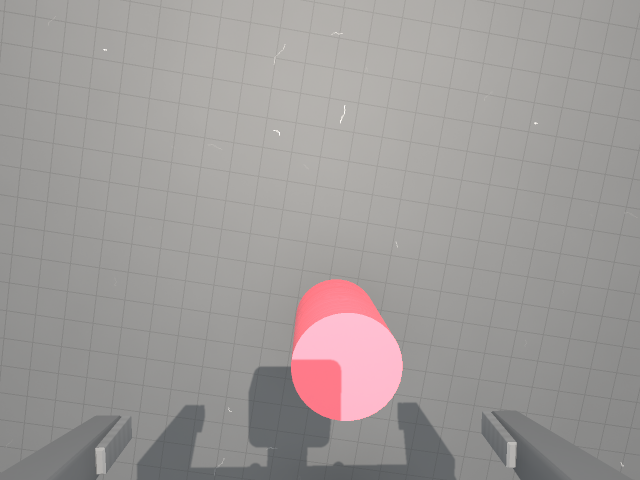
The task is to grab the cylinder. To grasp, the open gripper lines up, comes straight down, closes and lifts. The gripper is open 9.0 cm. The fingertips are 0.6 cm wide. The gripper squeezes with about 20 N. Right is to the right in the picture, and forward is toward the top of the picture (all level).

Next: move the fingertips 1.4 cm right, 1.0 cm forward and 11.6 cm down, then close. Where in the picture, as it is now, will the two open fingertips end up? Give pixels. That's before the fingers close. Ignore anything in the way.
(246, 291) and (422, 290)

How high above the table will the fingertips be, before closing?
3.1 cm

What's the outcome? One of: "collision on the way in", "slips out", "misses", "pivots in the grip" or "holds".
slips out
